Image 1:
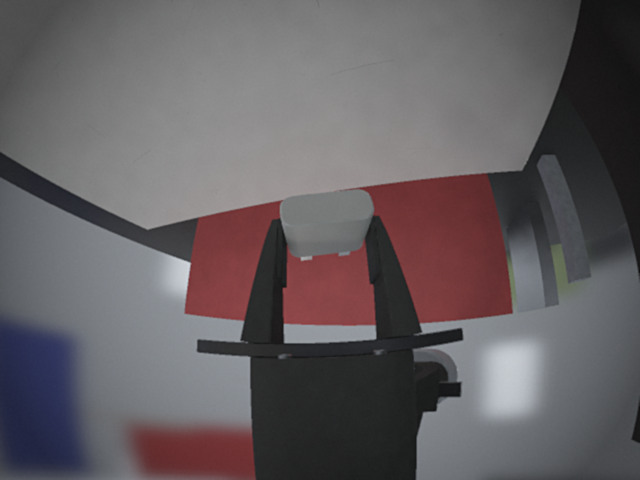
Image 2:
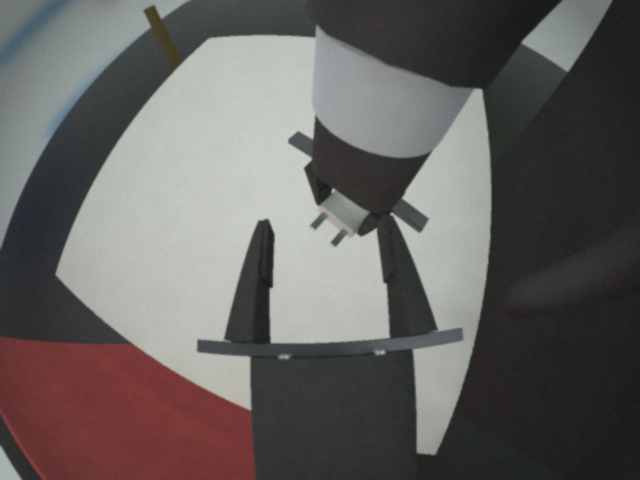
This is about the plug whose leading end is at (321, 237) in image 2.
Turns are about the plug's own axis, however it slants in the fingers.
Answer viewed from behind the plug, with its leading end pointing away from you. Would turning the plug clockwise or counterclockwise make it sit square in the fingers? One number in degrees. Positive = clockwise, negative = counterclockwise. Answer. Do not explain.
+6
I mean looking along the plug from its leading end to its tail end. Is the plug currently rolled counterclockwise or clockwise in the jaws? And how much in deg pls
clockwise, 6°
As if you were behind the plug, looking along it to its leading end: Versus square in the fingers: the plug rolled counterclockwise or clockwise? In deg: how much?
counterclockwise, 6°
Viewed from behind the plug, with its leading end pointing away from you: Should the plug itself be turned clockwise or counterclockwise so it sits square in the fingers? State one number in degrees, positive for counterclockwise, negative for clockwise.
-6
